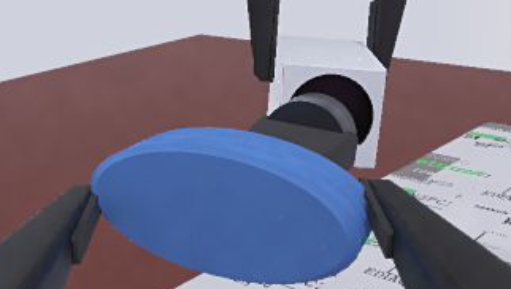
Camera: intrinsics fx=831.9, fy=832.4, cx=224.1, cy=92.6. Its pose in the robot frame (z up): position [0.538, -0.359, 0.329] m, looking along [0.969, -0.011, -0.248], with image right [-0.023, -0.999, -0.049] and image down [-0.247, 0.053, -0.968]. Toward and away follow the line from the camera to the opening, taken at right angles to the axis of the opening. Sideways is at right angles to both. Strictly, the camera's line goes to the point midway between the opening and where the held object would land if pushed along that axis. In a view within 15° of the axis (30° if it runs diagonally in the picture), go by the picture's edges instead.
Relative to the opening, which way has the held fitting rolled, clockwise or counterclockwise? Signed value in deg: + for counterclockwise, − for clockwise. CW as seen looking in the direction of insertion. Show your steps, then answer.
Across its leading end, its midline runs from [278, 125] to [354, 140]
Matched to the opening, that would run from [278, 127] to [354, 139]
So it's rolled about 2° clockwise
Answer: -2
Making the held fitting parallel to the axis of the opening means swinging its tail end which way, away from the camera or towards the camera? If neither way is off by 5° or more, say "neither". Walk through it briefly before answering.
Leading end at [316, 133]
50 mm back along its center line: [252, 185]
If it were straight, that would be at [344, 212]
The difference has a component of 52.1 px towards the camera
At about 5.13 px/mm, that's 52.1 / 5.13 = 10.2 mm
Its tail end leans asin(10.2 / 50) = 12° that way, so its leading end points away from the camera
Answer: Away
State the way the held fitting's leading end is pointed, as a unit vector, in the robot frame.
[0.93, -0.36, -0.10]
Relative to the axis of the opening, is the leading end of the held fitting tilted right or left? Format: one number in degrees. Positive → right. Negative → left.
+16
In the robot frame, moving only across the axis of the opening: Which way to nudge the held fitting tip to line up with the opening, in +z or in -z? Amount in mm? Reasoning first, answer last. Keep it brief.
Move right ≈ 4.8 mm, along [-0.02, -0.94, 0.34]
Move away from the camera ≈ 3.5 mm, along [-0.01, -0.34, -0.94]
z: 4.8 × 0.34 + 3.5 × -0.94 = -1.7 mm
Answer: -z, 1.7 mm
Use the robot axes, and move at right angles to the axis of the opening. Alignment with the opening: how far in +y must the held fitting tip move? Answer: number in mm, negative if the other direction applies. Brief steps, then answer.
Move right ≈ 4.8 mm, along [-0.02, -0.94, 0.34]
Move away from the camera ≈ 3.5 mm, along [-0.01, -0.34, -0.94]
y: 4.8 × -0.94 + 3.5 × -0.34 = -5.7 mm
Answer: -5.7
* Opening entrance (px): [329, 116]
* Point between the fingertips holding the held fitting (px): [231, 190]
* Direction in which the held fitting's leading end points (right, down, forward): [0.34, -0.15, 0.93]
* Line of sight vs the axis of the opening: 17°
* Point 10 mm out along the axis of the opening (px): [334, 127]
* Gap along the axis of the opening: 20.0 mm
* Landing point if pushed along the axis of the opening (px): [308, 111]
